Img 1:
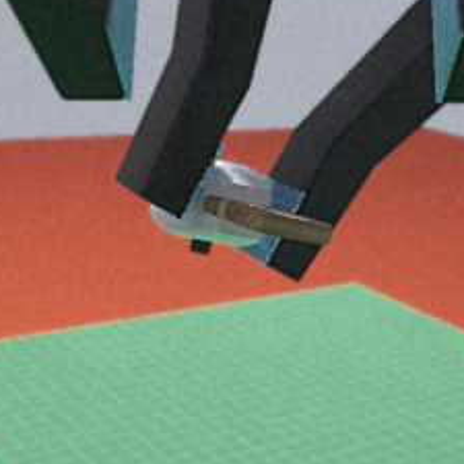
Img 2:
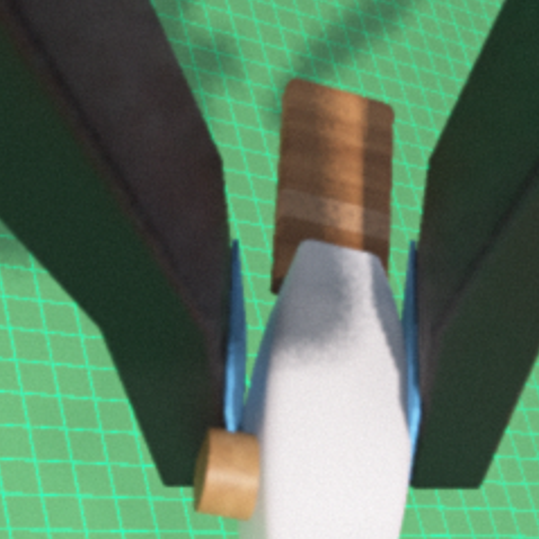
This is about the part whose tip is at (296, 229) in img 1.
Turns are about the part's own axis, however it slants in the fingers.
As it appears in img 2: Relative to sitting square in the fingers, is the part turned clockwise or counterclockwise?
clockwise

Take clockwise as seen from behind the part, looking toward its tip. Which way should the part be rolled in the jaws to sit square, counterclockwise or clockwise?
counterclockwise

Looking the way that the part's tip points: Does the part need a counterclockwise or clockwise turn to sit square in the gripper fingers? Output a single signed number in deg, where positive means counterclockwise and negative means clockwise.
16.9
